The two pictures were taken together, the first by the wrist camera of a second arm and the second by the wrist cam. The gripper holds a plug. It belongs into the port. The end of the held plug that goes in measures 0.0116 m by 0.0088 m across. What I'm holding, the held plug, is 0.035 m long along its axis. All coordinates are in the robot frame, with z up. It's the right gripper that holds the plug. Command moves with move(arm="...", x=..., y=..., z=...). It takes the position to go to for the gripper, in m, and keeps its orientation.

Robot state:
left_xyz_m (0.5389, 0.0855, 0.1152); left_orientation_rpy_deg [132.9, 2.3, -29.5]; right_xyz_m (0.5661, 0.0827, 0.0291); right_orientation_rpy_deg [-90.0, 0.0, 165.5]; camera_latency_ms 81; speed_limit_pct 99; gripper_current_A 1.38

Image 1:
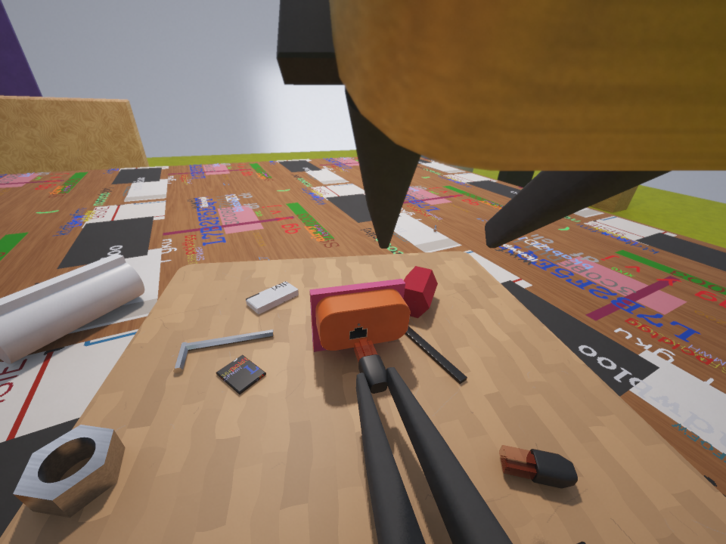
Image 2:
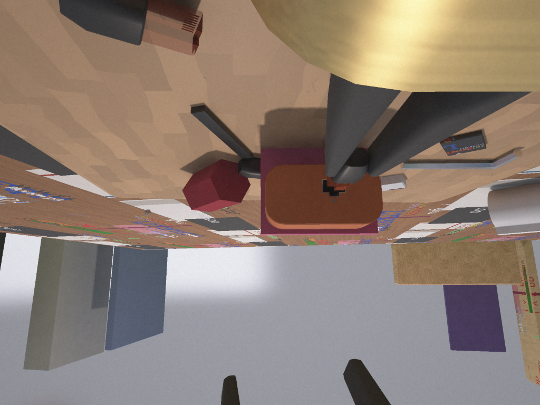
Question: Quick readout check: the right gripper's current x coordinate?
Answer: 0.5661 m
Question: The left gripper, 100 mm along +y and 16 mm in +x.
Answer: move(arm="left", x=0.5549, y=0.1855, z=0.1152)
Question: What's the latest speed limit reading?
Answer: 99%
